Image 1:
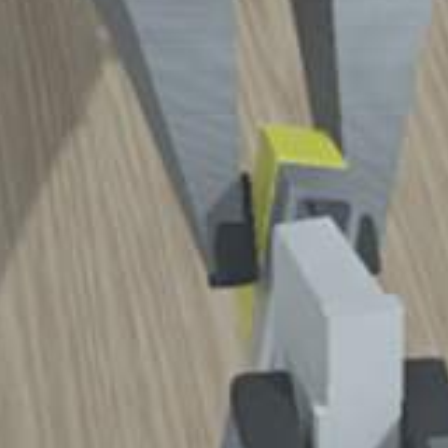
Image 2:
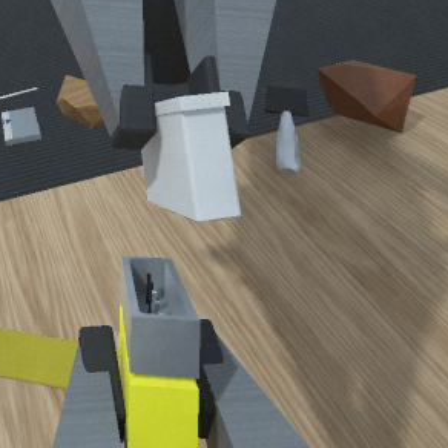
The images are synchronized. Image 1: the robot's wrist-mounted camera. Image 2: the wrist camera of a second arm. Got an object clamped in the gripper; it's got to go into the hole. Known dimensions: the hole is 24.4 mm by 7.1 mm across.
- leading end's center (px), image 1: [301, 317]
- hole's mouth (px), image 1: [309, 289]
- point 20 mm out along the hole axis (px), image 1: [349, 389]
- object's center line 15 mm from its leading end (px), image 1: [353, 415]
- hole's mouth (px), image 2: [154, 282]
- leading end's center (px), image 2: [188, 208]
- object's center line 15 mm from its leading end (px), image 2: [175, 116]
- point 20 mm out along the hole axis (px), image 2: [157, 164]
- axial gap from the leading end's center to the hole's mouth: 1.37 cm
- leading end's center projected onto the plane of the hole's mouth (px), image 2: [186, 294]
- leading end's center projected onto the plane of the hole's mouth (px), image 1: [279, 256]
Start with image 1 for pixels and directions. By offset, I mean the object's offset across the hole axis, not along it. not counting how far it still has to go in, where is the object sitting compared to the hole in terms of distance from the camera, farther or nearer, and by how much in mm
nearer, 5.8 mm
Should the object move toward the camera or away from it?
away
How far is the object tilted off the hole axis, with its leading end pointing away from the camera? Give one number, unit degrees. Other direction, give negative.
-7.5
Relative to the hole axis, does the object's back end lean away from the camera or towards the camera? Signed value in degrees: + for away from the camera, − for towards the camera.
7.5
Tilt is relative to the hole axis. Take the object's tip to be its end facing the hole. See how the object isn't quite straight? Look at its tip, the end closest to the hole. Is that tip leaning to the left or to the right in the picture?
Left
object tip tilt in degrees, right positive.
-5.9
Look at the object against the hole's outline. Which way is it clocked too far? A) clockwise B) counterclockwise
B
